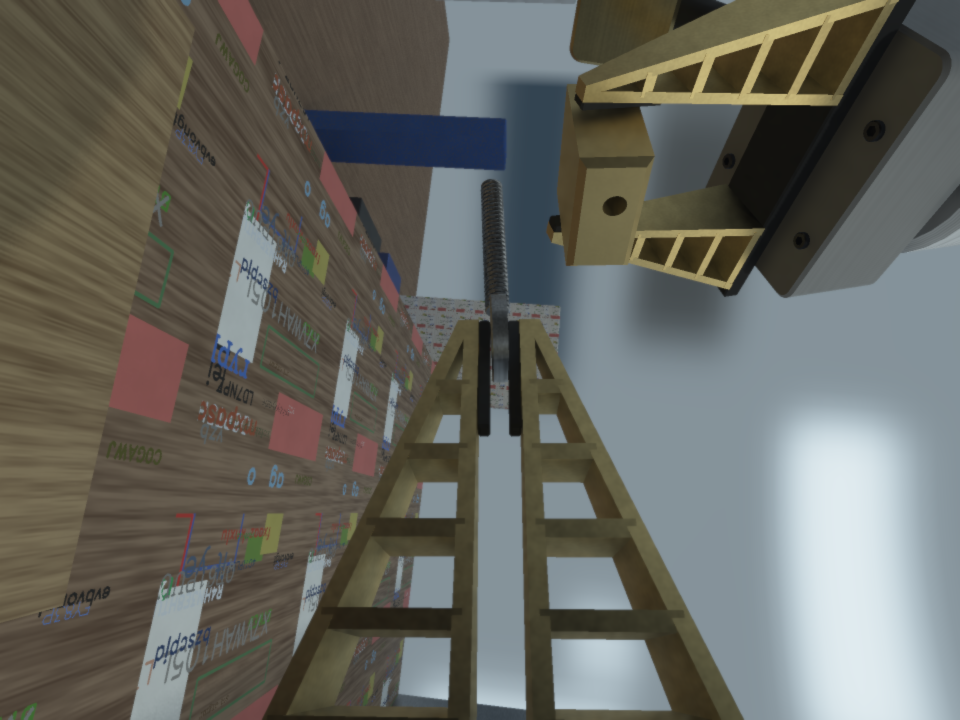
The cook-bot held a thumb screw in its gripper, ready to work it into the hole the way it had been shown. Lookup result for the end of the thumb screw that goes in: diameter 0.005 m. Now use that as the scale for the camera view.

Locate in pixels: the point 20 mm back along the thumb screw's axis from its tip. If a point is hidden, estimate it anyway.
(494, 256)
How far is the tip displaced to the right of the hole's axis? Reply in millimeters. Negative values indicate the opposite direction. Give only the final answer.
-27.3
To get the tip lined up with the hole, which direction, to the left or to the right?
Right
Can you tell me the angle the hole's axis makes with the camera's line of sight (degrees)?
40
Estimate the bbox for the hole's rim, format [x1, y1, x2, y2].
[602, 196, 627, 216]
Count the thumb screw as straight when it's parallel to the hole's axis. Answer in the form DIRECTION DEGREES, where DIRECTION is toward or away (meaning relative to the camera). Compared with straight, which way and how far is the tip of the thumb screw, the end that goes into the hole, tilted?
toward 8
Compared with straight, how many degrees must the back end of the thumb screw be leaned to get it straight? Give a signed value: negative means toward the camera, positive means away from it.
-8°
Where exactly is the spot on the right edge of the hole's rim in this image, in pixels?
(627, 204)
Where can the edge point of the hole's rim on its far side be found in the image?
(614, 215)
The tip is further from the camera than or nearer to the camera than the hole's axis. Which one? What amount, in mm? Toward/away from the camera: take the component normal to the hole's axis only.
12.3 mm nearer
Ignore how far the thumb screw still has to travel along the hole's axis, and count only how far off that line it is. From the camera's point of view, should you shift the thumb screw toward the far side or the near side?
The far side
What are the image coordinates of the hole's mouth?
(614, 206)
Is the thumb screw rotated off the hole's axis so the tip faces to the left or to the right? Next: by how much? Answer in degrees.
0°
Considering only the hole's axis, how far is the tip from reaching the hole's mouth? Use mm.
1.6 mm
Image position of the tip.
(491, 186)
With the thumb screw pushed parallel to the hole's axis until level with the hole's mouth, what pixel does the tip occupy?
(491, 181)
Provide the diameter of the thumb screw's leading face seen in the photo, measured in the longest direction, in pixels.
21
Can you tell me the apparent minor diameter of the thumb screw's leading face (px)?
16
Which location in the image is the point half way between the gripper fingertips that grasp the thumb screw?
(499, 326)
